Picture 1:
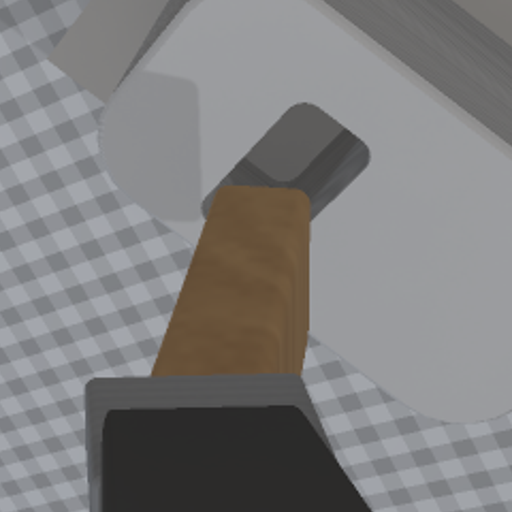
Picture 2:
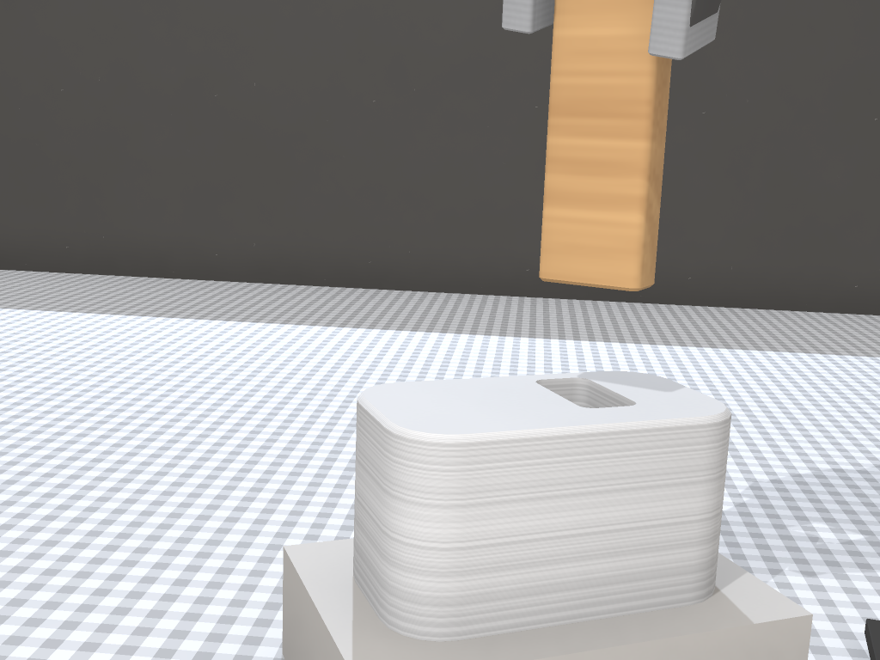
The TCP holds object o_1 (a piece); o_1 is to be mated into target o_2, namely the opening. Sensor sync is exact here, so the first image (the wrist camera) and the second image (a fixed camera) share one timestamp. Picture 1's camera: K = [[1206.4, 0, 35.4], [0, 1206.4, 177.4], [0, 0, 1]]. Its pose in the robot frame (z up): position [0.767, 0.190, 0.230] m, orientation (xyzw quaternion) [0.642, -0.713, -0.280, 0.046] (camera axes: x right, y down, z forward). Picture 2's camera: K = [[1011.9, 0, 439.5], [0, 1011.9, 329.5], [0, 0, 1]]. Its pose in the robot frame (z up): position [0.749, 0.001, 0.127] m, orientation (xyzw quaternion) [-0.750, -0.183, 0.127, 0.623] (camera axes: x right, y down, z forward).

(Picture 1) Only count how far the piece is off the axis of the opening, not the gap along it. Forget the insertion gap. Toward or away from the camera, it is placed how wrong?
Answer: Too much toward the camera
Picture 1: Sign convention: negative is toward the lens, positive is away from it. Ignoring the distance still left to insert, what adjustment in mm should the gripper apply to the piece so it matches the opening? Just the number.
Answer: 1.3
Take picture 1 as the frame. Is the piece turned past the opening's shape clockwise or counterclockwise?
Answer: counterclockwise
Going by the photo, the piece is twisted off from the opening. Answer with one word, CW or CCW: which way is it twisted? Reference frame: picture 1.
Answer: CCW
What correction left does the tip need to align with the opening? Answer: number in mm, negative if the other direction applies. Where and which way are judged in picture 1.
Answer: 0.2
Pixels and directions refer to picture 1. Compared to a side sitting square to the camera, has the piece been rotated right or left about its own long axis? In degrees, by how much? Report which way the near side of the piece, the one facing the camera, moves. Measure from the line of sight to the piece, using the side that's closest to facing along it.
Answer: 13 deg left
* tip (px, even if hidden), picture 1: [263, 264]
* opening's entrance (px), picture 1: [283, 183]
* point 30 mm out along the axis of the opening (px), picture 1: [254, 293]
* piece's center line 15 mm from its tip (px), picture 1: [246, 330]
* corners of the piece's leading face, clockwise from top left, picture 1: [221, 186], [304, 191], [303, 339], [224, 332]
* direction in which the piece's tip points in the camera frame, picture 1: [0.29, -0.46, 0.84]
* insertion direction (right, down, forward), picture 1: [0.29, -0.46, 0.84]
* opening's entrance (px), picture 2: [584, 392]
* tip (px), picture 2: [595, 283]
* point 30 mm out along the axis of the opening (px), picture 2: [593, 260]
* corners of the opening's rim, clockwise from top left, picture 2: [531, 380], [584, 377], [641, 405], [584, 409]
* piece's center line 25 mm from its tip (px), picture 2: [603, 169]
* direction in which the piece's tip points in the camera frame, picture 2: [-0.04, 0.98, 0.19]
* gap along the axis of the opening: 25.0 mm
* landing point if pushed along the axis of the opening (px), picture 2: [588, 393]
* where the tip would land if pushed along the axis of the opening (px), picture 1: [286, 176]
